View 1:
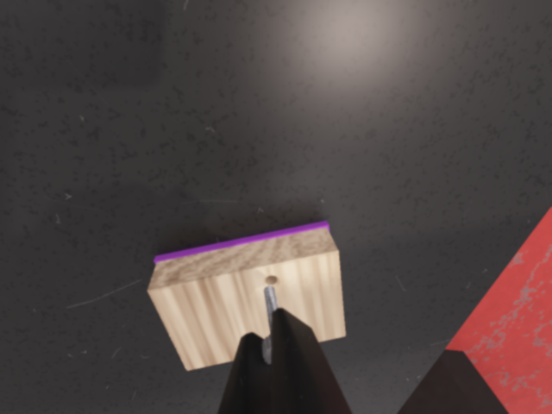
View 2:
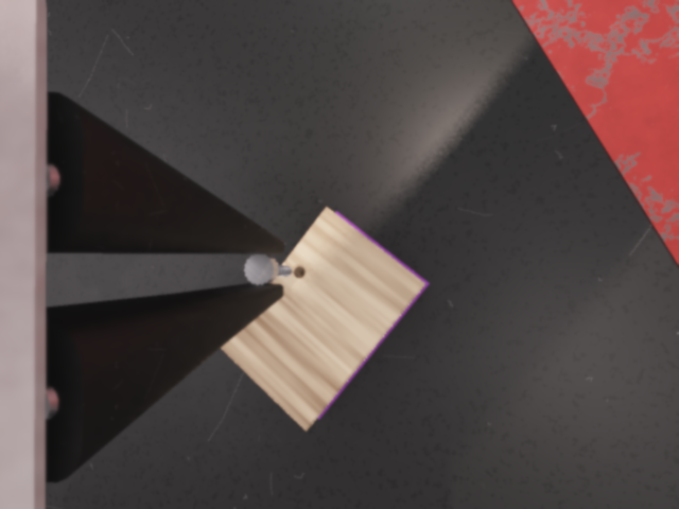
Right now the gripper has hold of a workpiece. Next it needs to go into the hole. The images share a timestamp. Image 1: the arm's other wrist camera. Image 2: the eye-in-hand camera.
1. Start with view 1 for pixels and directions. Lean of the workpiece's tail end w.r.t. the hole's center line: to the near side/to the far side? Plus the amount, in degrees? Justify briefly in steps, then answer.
Tip at [268, 289]
10 mm back along its center line: [272, 307]
If it were straight, that would be at [271, 306]
The difference has a component of 0.5 px to the far side
At about 1.79 px/mm, that's 0.5 / 1.79 = 0.3 mm
Its tail end leans asin(0.3 / 10) = 2° that way, so its tip points to the near side
=> Far side, 2°
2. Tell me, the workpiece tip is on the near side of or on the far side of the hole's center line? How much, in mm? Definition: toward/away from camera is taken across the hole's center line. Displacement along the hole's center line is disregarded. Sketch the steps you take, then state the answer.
View 1: tip at [268, 289], hole at [271, 281]
View 2: tip at [287, 271], hole at [298, 272]
Let g be the gap along the axis, d the offset away from view 1's camera, and s the offset to the right in view 1
s ≈ -1.6 mm
In view 1 it looks 3.0 mm out along the axis: 0.67 g + 0.74 d + 0.01 s = 3.0
In view 2 it looks 5.1 mm out along the axis: 0.34 g - 0.74 d - 0.59 s = 5.1
Solving: g = 7.1 mm, d = -2.4 mm
=> Near side, 2.4 mm
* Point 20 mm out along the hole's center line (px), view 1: [276, 315]
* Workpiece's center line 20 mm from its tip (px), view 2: [270, 270]
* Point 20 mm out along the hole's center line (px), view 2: [282, 271]
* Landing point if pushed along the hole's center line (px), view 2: [292, 271]
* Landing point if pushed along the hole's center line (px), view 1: [267, 278]
